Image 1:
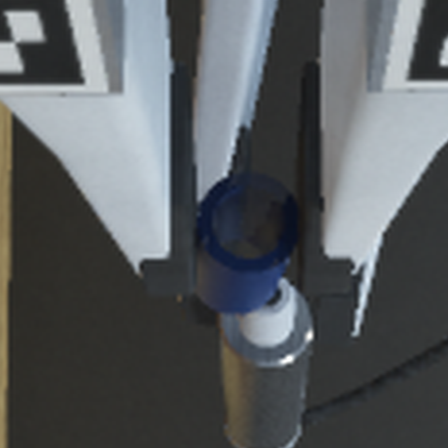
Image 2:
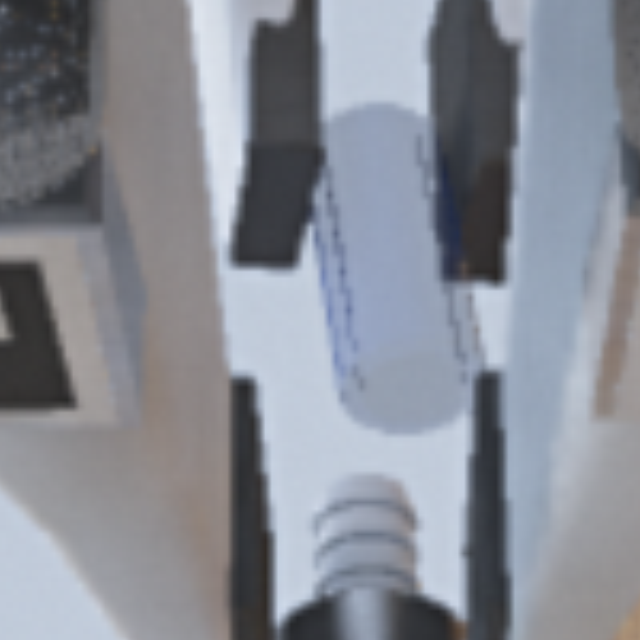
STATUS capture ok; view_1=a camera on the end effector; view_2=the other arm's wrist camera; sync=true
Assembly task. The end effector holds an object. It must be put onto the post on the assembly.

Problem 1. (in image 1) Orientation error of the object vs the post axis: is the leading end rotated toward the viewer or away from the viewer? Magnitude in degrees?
away, 7.6°

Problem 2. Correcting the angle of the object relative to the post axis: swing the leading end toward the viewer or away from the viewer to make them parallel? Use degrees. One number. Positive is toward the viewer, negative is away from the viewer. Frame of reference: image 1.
7.6

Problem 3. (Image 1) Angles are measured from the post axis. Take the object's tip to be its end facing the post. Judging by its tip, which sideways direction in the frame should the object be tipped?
Right

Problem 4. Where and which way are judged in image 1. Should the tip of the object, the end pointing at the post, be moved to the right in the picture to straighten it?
Yes
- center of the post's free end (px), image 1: (267, 293)
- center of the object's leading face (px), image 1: (234, 271)
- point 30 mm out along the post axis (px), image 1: (269, 220)
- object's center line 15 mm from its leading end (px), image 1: (242, 247)
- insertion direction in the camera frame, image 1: [0.03, 0.35, 0.94]
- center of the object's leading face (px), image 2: (413, 388)
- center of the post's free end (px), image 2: (364, 494)
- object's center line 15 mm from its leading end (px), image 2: (391, 262)
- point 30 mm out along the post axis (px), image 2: (353, 209)
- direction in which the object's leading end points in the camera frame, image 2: [0.13, 0.82, -0.56]
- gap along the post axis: 11.3 mm
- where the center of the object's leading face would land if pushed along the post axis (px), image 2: (419, 500)
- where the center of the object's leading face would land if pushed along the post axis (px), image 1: (235, 296)
